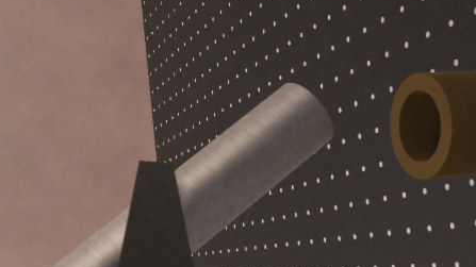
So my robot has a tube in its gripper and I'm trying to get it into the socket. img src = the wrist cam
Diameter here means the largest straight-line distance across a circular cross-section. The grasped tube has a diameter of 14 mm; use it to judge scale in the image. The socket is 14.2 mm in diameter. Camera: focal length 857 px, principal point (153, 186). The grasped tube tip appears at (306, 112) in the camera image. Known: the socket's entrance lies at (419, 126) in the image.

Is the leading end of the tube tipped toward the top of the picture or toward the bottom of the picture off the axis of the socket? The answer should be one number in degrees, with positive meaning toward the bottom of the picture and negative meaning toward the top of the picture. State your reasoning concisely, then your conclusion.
Leading end at (306, 112)
30 mm back along its center line: (191, 205)
If it were straight, that would be at (158, 119)
The difference has a component of 87.3 px toward the bottom of the picture
At about 5.42 px/mm, that's 87.3 / 5.42 = 16.1 mm
Its tail end leans asin(16.1 / 30) = 32° that way, so its leading end points toward the top of the picture
Answer: -32
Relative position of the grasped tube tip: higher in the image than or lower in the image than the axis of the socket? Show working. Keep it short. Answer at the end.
Leading end at (306, 112), socket at (419, 126)
Gap along the axis ≈ 22.7 mm
Pushed straight in, it lands at (409, 107)
Its miss has a component of 18.9 px toward the top of the picture
Scale that way ≈ 5.02 px/mm
Offset = 18.9 / 5.02 = 3.8 mm
Answer: Higher
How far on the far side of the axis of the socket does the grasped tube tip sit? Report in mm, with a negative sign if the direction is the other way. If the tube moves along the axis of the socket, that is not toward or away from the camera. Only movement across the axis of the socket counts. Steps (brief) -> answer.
Leading end at (306, 112), socket at (419, 126)
Gap along the axis ≈ 22.7 mm
Pushed straight in, it lands at (409, 107)
Its miss has a component of 9.4 px to the far side
Scale that way ≈ 2.89 px/mm
Offset = 9.4 / 2.89 = 3.3 mm
Answer: 3.3
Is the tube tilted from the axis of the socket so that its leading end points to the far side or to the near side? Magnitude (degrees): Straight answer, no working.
Far side, 5°
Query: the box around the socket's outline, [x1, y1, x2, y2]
[399, 90, 440, 162]
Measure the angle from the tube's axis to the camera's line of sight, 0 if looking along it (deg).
63°
